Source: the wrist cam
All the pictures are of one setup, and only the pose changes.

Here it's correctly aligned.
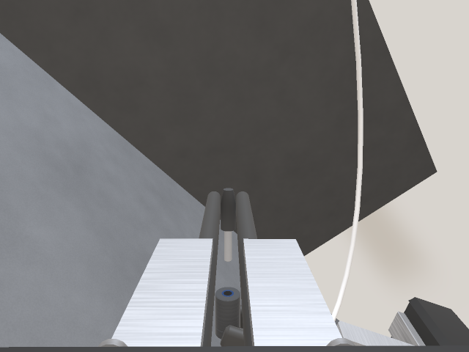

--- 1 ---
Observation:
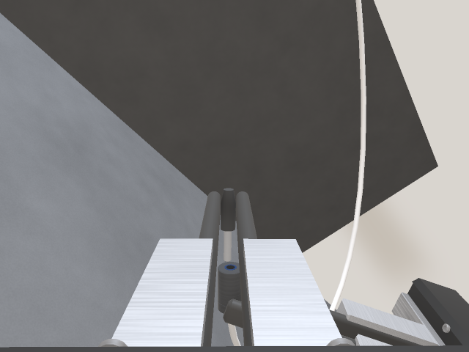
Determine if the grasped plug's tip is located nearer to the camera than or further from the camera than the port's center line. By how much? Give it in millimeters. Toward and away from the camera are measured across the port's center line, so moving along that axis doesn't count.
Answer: 1.0 mm nearer
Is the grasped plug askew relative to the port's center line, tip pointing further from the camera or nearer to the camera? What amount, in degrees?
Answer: 0°
